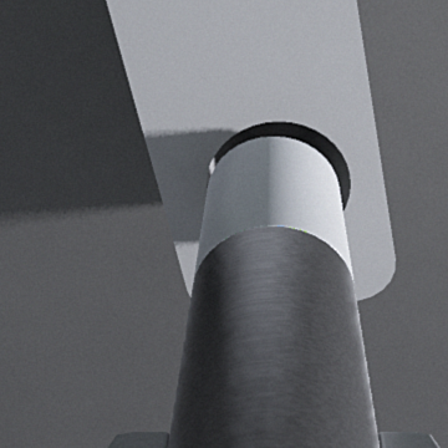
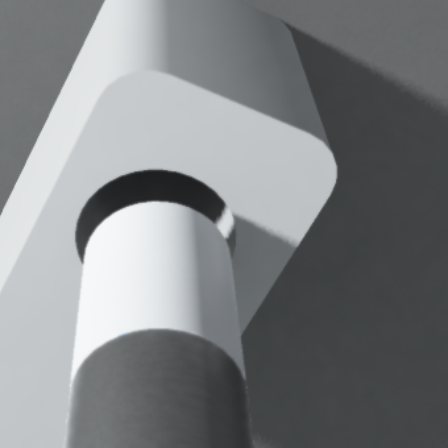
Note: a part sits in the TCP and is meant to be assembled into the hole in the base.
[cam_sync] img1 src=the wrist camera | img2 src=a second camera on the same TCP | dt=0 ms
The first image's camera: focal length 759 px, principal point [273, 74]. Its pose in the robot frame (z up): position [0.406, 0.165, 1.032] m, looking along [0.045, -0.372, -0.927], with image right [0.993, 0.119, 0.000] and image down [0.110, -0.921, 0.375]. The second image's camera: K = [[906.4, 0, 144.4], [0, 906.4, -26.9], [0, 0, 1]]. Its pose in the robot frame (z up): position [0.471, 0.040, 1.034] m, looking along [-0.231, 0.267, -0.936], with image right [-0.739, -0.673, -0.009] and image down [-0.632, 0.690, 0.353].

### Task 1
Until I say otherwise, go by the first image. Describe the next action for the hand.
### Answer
It's lined up and straight, so push it straight in.
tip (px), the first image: [273, 194]
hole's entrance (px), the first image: [278, 186]
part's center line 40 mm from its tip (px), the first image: [273, 382]
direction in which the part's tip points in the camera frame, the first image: [0.00, -0.38, 0.93]
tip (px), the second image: [157, 261]
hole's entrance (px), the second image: [155, 238]
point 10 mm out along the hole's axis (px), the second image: [155, 284]
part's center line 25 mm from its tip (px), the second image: [158, 399]
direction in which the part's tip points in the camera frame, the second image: [0.01, -0.35, 0.94]
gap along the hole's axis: 4 mm
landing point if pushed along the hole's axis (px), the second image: [157, 245]
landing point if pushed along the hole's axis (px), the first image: [273, 182]
